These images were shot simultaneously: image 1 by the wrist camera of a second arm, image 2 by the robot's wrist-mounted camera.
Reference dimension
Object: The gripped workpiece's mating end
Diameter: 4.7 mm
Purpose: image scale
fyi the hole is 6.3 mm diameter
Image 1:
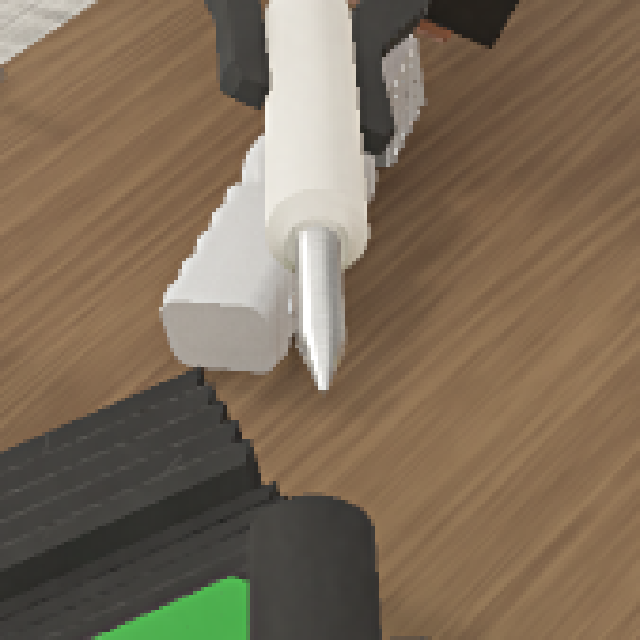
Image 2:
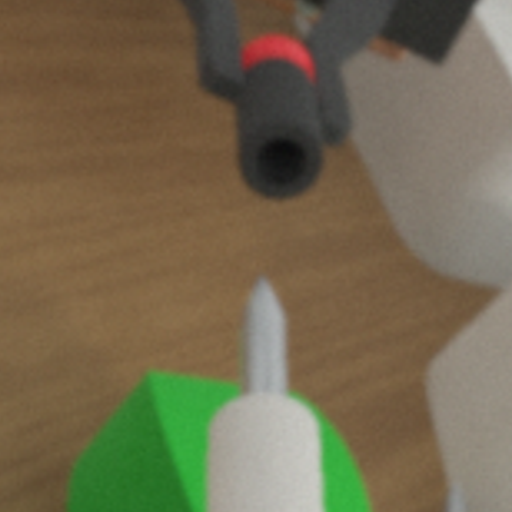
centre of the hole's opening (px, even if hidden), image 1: (311, 532)
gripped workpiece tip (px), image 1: (324, 392)
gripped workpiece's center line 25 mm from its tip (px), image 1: (316, 231)
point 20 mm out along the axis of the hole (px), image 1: (305, 359)
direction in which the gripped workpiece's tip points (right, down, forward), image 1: [0.01, 0.78, -0.63]
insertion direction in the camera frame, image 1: [0.01, 0.82, -0.57]
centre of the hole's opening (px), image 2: (281, 162)
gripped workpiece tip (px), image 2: (261, 279)
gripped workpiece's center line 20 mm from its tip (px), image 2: (263, 403)
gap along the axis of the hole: 19.9 mm
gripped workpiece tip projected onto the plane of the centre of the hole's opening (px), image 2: (254, 186)
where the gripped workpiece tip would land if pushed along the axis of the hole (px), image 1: (331, 562)

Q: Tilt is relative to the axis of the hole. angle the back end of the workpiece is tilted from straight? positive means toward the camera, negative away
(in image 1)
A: -4.5°

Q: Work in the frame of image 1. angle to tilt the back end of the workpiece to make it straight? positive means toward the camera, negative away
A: +4.5°

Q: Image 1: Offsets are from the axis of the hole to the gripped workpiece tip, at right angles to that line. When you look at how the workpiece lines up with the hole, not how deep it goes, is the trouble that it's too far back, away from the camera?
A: Yes

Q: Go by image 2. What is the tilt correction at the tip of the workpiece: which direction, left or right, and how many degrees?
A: Left, 2.4°

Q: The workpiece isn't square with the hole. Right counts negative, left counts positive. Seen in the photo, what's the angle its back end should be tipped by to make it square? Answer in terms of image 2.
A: -2.4°

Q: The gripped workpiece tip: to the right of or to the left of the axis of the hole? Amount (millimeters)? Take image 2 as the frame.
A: 3.5 mm left

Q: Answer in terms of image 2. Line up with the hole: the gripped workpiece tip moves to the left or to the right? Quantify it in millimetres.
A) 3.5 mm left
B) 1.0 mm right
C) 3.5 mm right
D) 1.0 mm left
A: C
